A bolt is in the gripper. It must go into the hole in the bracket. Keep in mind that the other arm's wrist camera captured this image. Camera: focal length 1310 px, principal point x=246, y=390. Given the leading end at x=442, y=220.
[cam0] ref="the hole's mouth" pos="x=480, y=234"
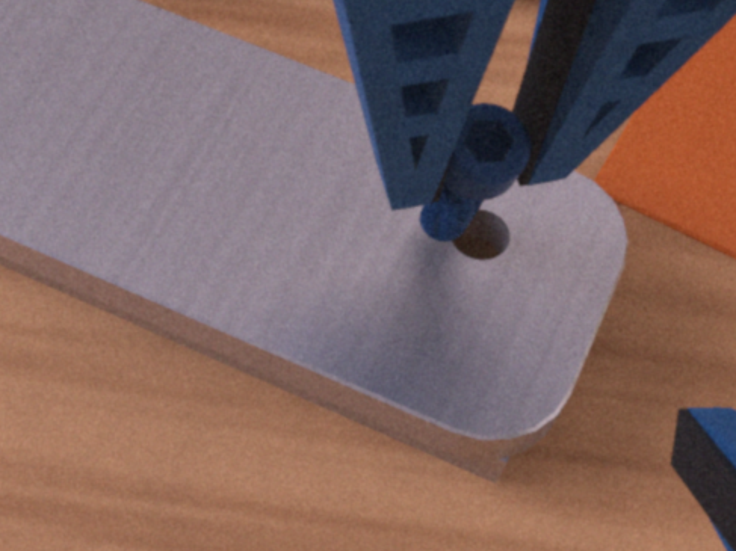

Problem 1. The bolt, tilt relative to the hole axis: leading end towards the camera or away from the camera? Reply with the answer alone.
Away
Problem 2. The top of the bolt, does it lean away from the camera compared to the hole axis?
No
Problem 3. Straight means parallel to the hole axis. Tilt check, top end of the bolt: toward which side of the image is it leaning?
Right
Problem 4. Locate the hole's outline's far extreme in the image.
x=487, y=210
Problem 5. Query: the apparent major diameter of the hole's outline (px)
61 px
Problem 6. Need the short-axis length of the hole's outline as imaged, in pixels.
50 px
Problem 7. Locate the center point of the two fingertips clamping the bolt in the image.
x=470, y=171
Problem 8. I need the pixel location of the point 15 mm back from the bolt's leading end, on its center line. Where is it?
x=469, y=173
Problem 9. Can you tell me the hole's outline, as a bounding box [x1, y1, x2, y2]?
[450, 209, 510, 260]
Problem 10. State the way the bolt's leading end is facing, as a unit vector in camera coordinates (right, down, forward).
[-0.05, 0.22, 0.97]
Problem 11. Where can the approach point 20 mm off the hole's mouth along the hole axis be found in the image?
x=511, y=137
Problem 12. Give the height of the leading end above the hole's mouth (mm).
3.0 mm
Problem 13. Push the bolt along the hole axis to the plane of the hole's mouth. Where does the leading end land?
x=439, y=233
